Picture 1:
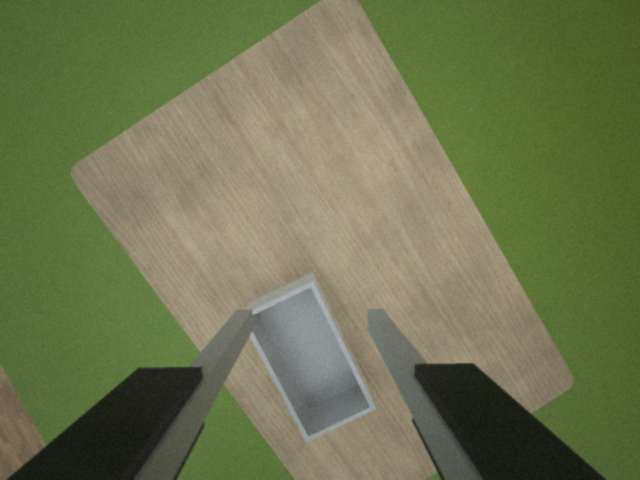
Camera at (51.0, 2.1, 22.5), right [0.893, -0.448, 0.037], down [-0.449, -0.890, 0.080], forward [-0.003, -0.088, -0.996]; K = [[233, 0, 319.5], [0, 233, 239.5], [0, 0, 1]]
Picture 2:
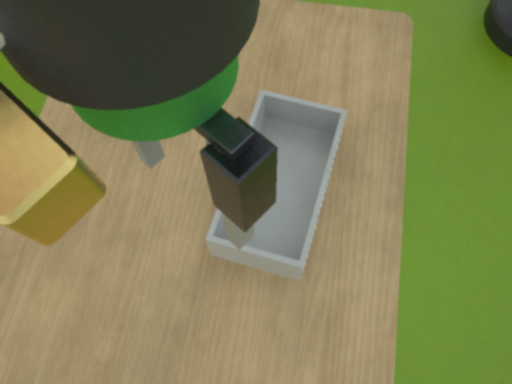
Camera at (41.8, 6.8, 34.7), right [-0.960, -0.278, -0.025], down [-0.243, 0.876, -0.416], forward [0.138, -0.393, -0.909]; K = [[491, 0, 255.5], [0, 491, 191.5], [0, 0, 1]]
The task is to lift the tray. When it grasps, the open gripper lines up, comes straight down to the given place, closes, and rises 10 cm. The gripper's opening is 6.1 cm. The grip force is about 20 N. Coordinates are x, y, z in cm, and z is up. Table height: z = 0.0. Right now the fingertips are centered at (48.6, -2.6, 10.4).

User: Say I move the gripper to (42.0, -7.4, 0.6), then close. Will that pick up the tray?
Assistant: Yes

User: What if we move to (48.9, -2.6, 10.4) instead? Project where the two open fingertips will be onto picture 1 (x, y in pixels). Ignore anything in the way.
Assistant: (258, 316) and (372, 316)

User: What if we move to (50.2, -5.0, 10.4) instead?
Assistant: (301, 345) and (413, 343)
